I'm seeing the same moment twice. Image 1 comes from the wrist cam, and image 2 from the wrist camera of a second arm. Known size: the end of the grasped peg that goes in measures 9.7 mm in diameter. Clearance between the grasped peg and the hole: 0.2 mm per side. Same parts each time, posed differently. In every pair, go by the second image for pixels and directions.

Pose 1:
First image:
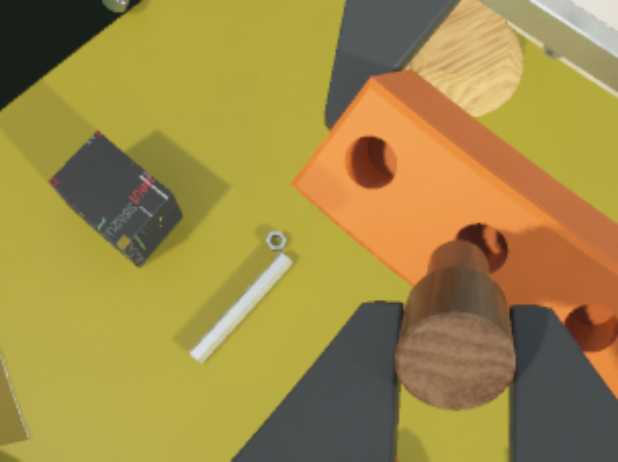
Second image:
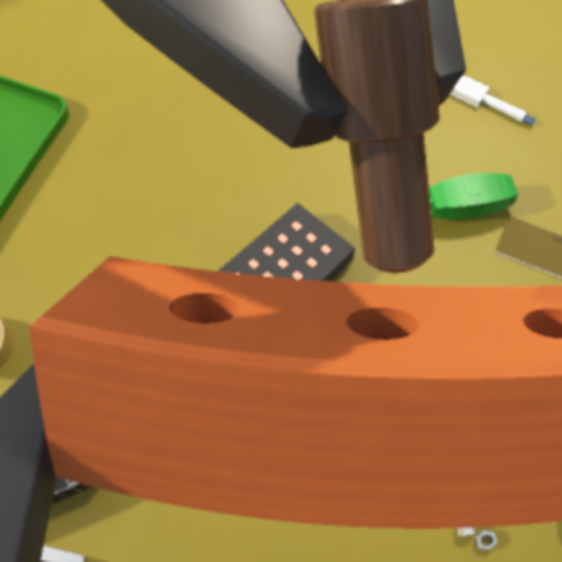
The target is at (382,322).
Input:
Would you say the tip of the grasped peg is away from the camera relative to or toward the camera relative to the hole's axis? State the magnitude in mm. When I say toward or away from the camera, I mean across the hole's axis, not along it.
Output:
away, 1.1 mm
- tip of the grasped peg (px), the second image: (399,260)

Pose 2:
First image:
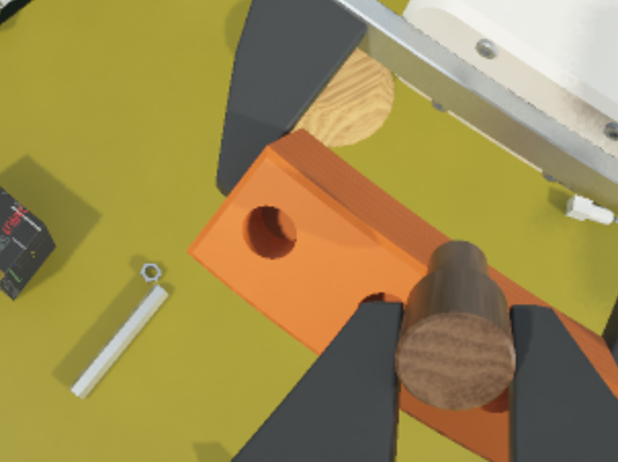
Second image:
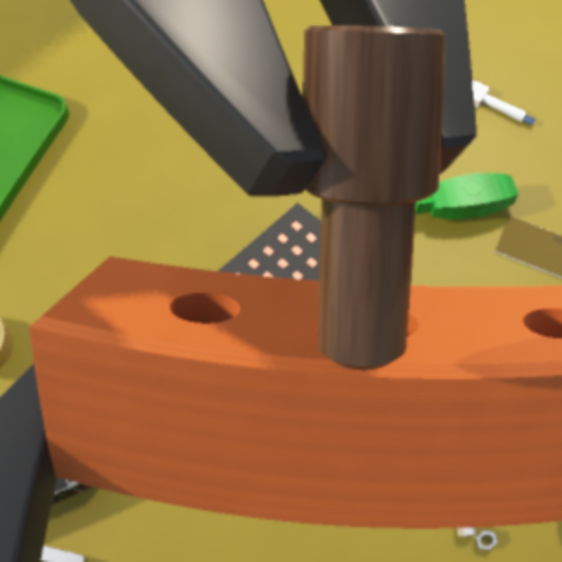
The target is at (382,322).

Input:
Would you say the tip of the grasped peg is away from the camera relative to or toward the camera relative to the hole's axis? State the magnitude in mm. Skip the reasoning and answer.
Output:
toward, 17.9 mm
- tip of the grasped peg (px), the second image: (361,354)

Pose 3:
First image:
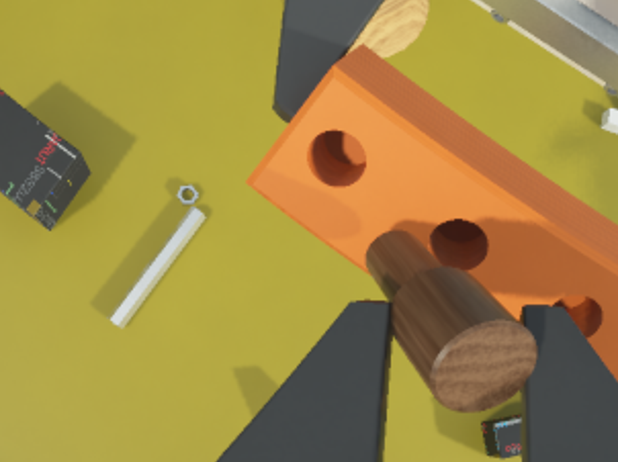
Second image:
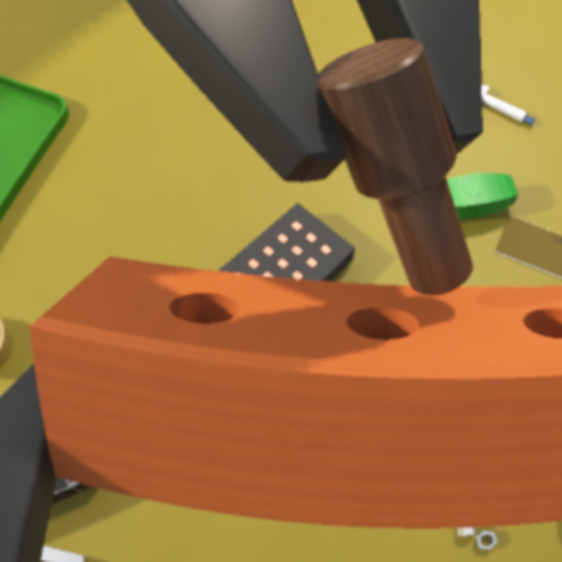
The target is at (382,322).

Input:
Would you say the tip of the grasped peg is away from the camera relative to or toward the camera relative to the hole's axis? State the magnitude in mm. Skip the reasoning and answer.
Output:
away, 7.0 mm
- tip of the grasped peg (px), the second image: (443,278)

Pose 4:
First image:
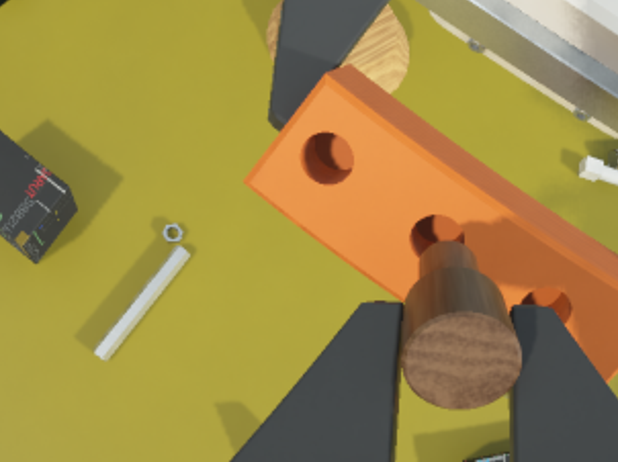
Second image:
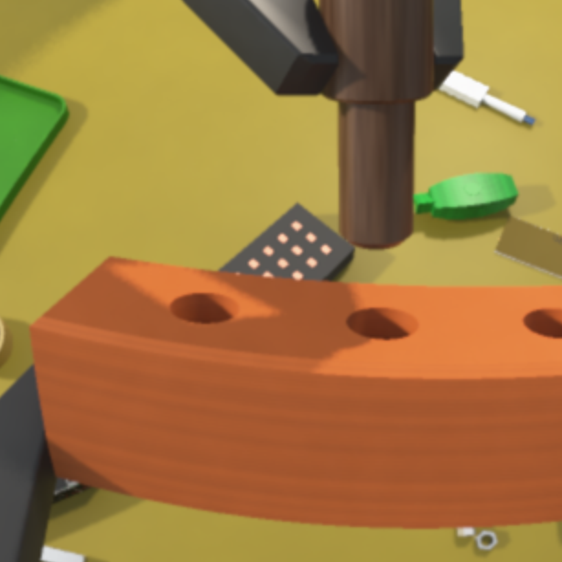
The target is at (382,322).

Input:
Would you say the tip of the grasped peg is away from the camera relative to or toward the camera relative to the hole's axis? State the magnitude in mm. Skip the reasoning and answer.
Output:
toward, 1.4 mm
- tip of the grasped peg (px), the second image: (376,239)

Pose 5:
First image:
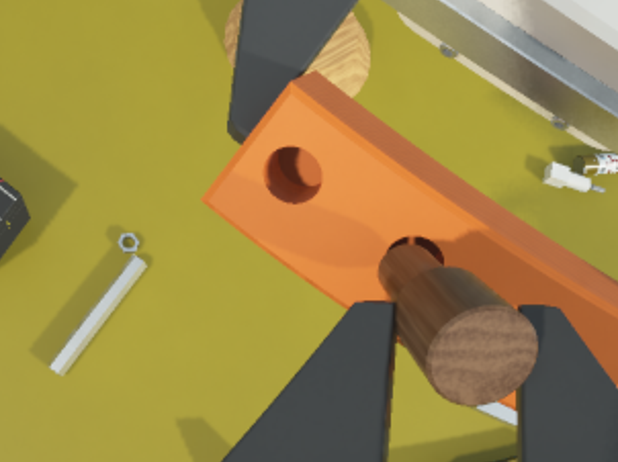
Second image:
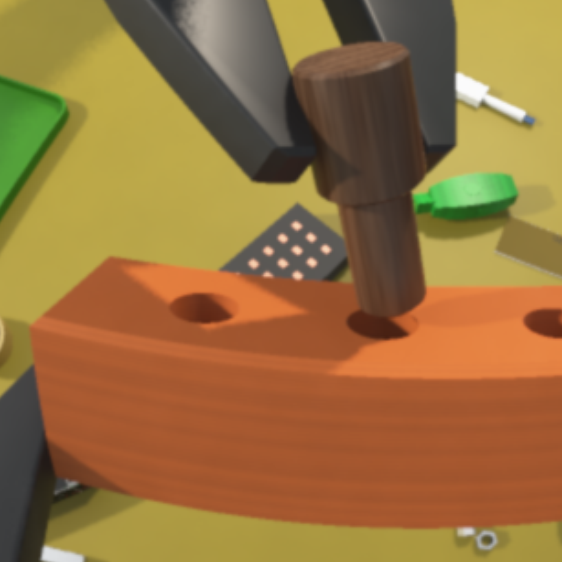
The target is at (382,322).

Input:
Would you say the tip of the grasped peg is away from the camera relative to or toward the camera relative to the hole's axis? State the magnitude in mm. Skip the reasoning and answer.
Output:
away, 0.9 mm
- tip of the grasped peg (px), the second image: (392,301)

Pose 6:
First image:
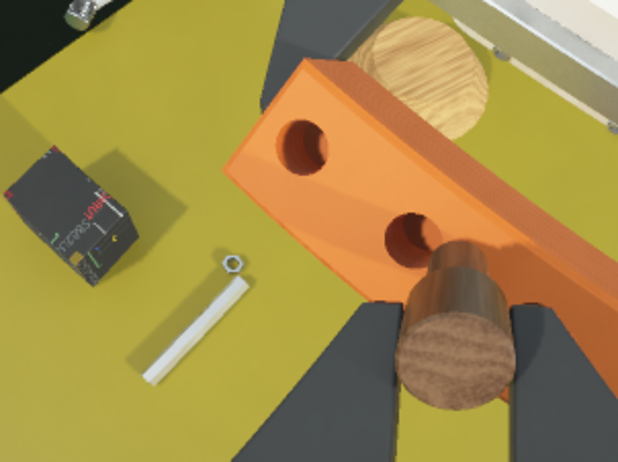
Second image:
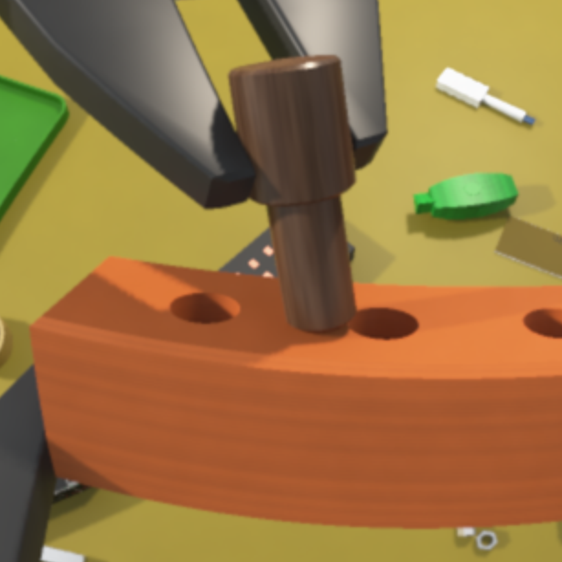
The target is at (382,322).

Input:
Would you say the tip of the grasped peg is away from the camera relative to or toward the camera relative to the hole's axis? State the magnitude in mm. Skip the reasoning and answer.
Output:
toward, 1.9 mm
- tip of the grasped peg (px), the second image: (322,320)
